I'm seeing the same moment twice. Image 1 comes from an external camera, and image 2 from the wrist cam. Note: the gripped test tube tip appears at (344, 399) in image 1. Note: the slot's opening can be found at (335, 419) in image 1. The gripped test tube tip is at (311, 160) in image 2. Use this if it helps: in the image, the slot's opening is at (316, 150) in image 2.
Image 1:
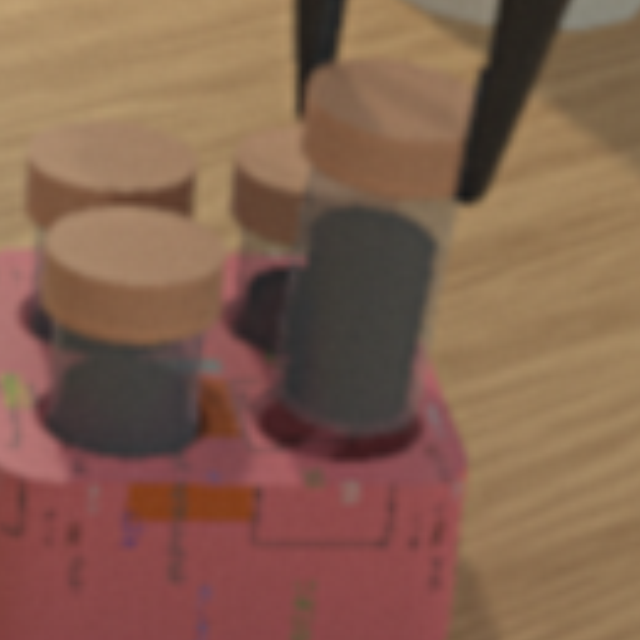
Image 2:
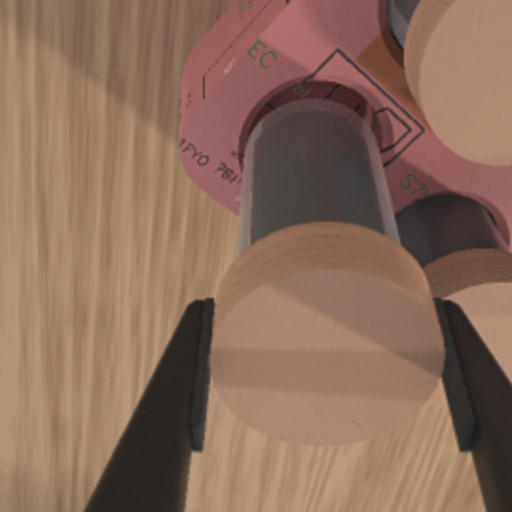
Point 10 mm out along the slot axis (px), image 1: (340, 371)
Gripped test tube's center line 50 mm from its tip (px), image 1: (388, 159)
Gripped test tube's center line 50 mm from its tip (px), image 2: (322, 311)
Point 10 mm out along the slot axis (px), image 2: (322, 172)
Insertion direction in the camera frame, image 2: [-0.09, -0.58, 0.81]
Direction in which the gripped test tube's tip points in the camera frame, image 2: [-0.01, -0.59, 0.81]
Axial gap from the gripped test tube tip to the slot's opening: 5 mm
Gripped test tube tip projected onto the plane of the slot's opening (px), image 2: (308, 149)
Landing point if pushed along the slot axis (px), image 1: (341, 423)

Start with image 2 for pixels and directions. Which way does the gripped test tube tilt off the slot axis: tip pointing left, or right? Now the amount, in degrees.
Right, 5 deg

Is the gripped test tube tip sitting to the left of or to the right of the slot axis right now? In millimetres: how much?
Left, 1 mm

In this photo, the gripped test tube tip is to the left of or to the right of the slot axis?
Left

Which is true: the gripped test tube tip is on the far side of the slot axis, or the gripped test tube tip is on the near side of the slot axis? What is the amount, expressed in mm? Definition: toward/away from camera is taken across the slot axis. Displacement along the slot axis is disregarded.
Near side, 1 mm

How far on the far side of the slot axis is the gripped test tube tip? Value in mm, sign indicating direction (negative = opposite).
-1
